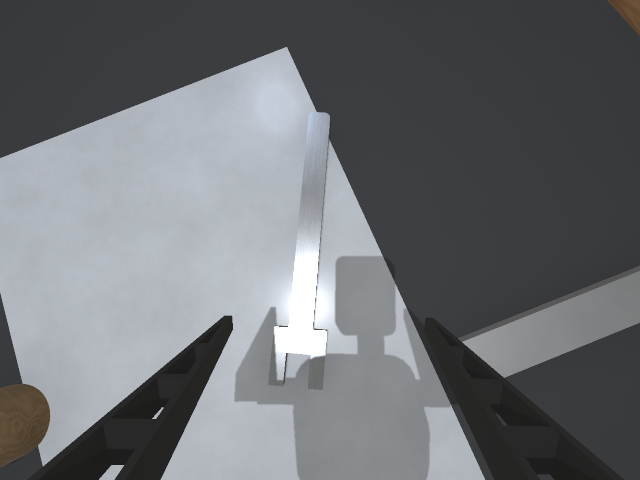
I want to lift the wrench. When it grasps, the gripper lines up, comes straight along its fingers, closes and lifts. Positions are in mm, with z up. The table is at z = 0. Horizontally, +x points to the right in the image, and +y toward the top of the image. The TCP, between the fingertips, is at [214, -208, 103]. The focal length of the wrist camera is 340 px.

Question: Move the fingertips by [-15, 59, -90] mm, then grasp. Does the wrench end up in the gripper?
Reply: No.

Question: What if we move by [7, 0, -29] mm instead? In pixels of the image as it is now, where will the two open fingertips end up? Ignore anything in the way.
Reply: [260, 318] and [421, 320]

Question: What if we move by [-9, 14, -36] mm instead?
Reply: [235, 292] and [388, 293]

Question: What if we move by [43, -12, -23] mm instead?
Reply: [328, 343] and [499, 345]

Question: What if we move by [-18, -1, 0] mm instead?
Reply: [191, 324] and [382, 327]

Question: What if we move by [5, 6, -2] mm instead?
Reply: [244, 307] and [433, 309]

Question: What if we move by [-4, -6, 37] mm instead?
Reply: [189, 346] and [444, 350]

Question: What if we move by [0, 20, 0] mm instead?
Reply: [234, 277] and [422, 279]

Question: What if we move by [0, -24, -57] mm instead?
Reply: [257, 357] and [400, 359]
